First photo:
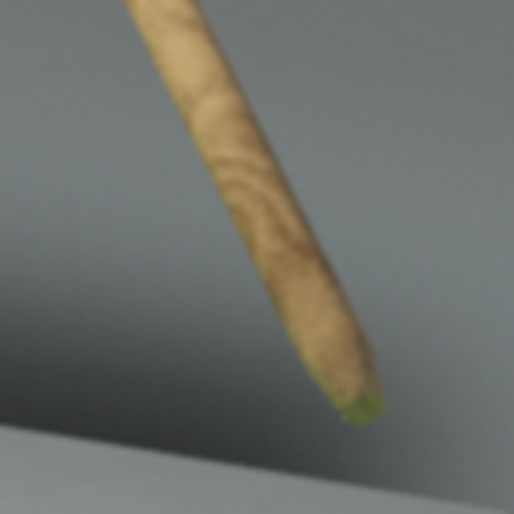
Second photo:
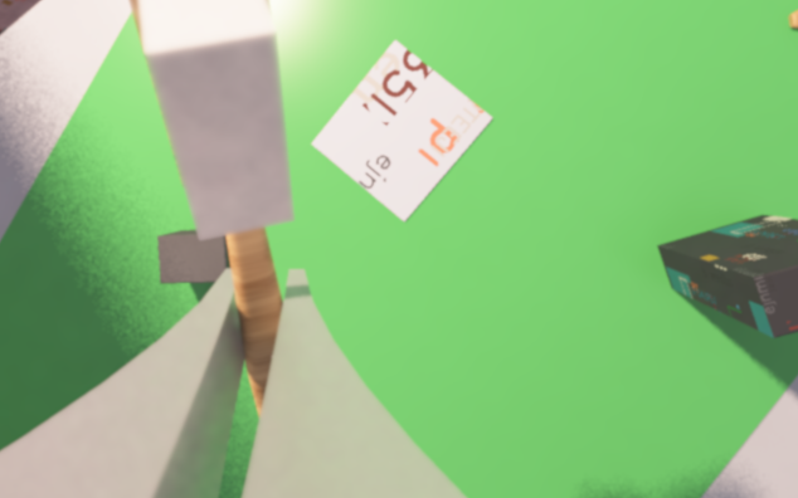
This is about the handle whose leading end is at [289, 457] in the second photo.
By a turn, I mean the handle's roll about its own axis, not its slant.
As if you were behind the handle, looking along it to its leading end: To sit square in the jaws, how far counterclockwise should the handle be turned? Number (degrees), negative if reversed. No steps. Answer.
-15

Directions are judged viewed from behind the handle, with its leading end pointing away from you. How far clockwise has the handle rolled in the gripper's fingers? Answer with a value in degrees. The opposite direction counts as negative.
-15

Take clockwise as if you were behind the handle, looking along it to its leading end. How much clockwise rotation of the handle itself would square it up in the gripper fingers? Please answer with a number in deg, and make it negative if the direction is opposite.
15

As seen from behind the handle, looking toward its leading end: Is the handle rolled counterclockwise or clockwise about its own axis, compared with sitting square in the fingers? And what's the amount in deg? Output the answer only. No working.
15 deg counterclockwise
